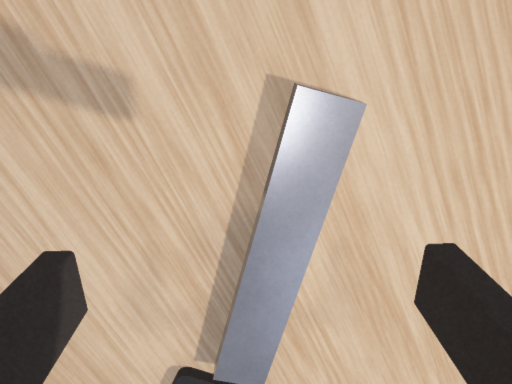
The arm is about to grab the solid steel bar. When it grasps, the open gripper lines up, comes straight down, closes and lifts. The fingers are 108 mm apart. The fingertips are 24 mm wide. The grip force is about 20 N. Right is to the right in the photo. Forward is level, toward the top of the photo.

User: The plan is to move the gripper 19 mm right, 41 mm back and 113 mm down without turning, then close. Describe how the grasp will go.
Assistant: It swings in the fingers, since they grip too far from its center of mass.
